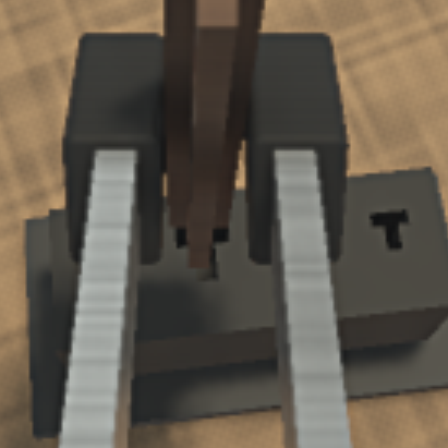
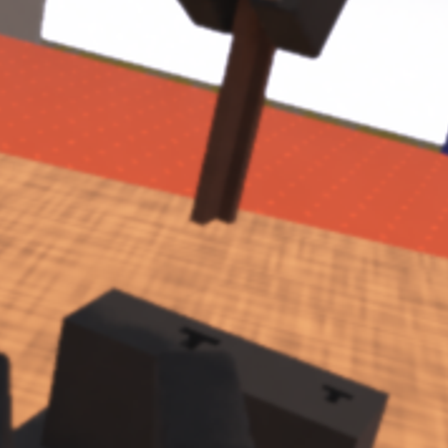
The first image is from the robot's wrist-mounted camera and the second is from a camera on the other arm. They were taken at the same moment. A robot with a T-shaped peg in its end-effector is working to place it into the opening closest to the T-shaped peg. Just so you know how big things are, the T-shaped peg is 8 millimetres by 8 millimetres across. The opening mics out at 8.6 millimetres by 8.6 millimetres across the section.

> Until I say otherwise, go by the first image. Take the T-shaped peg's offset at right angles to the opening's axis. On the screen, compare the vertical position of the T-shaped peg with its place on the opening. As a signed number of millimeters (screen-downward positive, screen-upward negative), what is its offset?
+5 mm

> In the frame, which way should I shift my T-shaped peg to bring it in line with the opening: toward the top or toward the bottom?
top

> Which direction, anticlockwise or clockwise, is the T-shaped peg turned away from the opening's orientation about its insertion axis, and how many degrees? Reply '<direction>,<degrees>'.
clockwise,7

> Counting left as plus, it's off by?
1 mm
